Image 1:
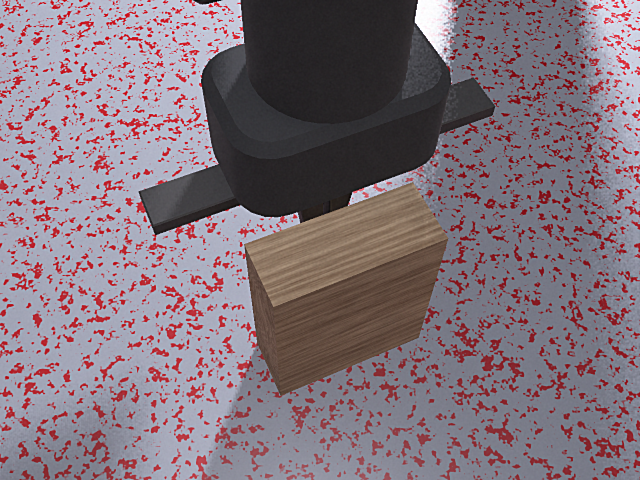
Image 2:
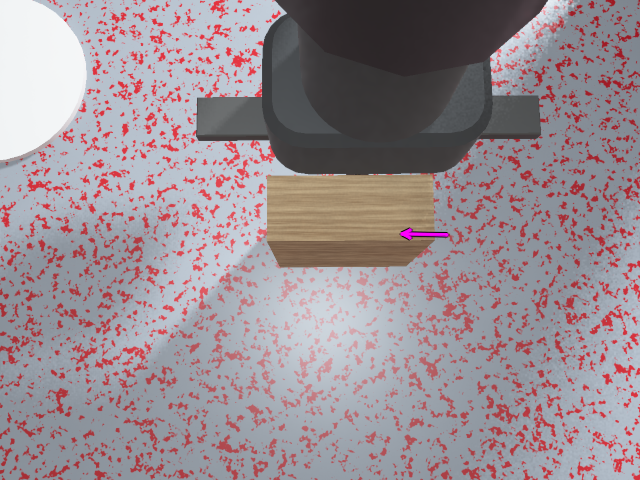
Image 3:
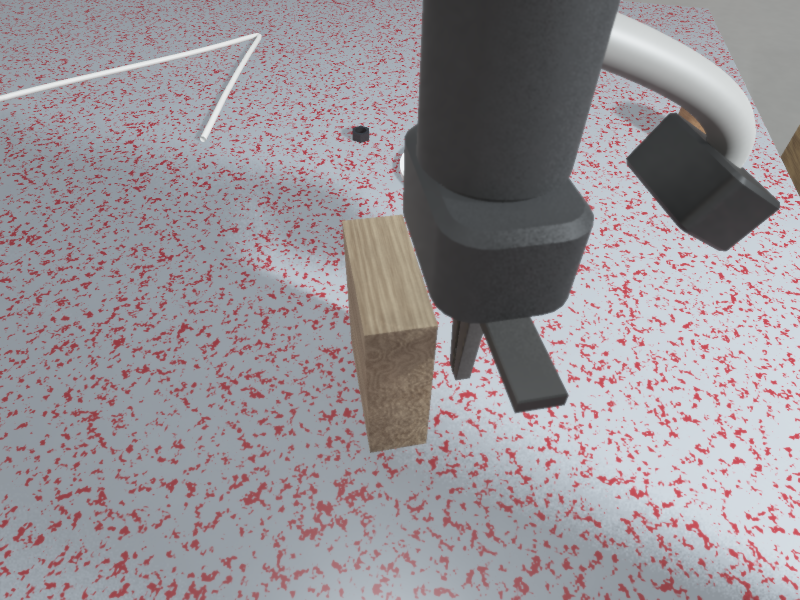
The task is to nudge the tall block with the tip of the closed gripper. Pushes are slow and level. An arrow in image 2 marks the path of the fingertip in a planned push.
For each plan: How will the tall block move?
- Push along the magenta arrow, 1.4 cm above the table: It slides along with almost no turn.
